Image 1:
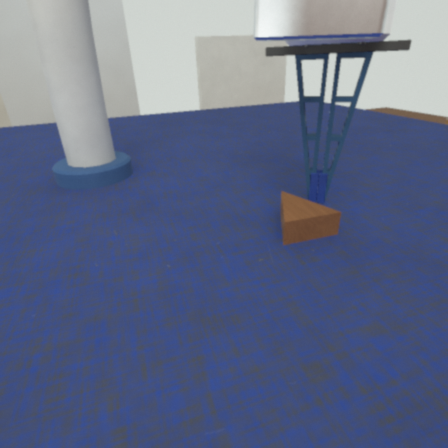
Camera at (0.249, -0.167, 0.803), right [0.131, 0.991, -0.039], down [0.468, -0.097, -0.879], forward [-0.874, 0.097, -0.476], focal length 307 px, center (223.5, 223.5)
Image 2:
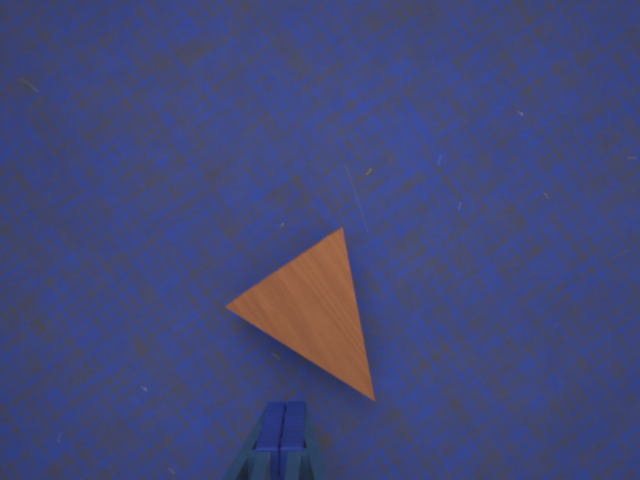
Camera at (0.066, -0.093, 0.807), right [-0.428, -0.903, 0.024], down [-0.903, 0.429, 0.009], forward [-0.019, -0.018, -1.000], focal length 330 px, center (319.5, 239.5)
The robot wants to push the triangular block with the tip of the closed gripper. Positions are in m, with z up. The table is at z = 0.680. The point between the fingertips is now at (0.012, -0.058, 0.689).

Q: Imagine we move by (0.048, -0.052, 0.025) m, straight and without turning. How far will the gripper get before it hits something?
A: About 0.018 m

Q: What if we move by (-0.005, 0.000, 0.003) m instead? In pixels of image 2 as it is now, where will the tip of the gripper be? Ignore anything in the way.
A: (291, 432)
